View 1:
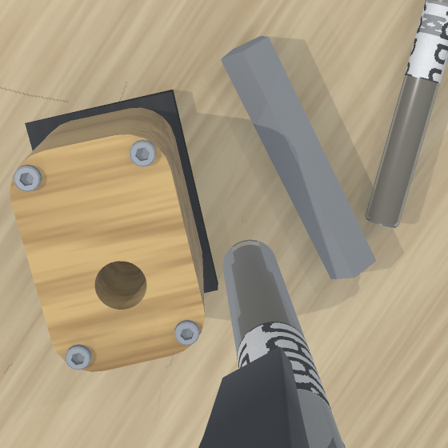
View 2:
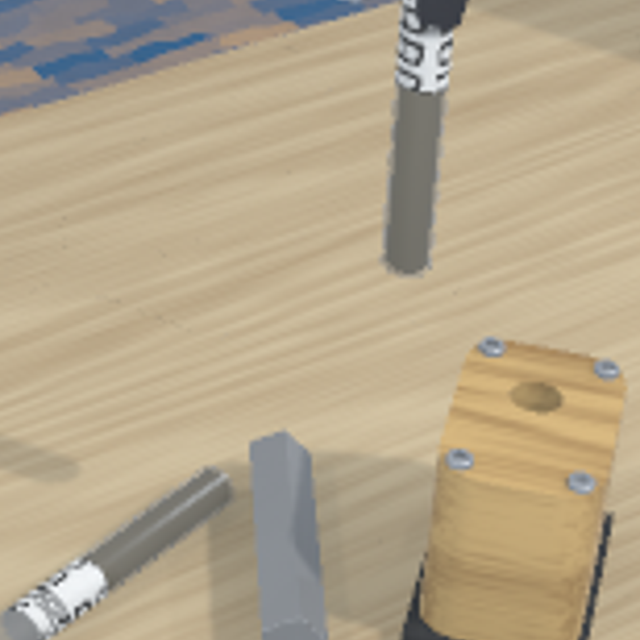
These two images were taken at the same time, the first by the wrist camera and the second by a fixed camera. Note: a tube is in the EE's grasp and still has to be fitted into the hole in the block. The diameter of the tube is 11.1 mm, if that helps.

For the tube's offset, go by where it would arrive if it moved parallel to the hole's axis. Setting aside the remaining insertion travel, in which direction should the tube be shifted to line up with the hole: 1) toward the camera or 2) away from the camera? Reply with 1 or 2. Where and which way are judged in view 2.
2

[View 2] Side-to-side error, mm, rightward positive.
-33.0 mm

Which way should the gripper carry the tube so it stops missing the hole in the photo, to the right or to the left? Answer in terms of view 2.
It should carry it to the right.
